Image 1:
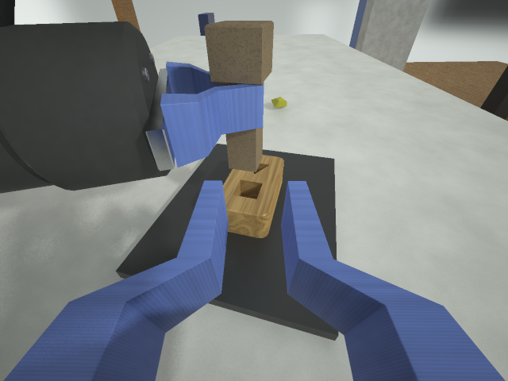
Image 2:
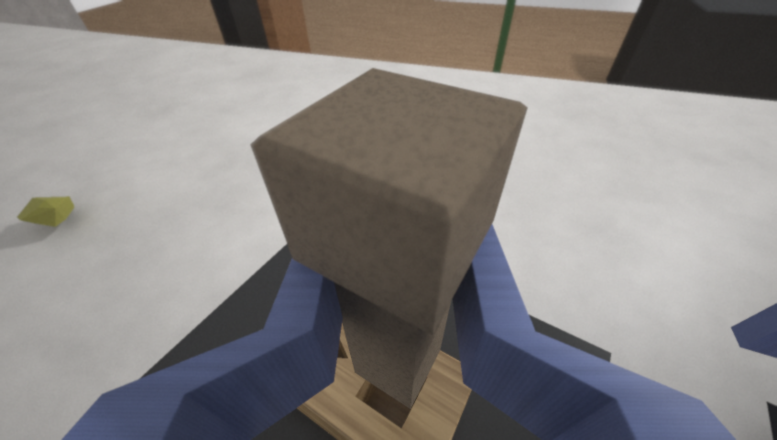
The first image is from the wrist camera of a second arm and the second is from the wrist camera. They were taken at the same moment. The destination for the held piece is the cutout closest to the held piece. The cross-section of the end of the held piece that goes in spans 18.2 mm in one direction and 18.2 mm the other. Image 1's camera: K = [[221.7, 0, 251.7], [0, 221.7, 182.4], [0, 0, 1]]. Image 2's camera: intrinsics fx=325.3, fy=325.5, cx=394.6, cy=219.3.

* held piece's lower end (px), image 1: (246, 162)
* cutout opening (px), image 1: (248, 188)
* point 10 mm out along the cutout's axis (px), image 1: (247, 178)
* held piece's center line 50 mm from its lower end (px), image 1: (243, 84)
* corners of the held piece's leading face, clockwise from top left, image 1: (237, 153), (262, 157), (255, 172), (228, 168)
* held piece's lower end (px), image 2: (398, 361)
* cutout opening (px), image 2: (392, 386)
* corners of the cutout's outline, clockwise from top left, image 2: (384, 350), (427, 377), (401, 428), (355, 396)
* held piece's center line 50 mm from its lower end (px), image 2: (398, 254)
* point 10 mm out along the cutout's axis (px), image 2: (391, 376)
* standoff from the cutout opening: 25.7 mm
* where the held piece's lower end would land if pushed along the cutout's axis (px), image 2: (398, 390)
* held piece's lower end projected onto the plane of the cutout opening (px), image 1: (247, 191)
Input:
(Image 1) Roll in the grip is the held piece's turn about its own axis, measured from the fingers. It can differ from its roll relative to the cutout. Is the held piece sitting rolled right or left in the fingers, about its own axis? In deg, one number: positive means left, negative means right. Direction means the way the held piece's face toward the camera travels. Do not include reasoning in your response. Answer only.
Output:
+30
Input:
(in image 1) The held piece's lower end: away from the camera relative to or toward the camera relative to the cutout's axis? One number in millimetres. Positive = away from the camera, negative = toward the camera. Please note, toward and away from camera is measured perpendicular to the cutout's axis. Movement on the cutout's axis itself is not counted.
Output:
-2.4
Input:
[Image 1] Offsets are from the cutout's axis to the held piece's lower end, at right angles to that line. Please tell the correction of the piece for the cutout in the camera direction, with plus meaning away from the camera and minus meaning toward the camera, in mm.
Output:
+2.4 mm
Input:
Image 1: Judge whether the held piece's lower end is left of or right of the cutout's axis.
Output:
left
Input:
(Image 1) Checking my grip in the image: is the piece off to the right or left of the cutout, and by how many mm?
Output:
Left, 0.7 mm
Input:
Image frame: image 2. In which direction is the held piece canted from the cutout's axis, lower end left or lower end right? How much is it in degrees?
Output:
0°
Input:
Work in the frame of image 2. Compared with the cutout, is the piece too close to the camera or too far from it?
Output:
Too close
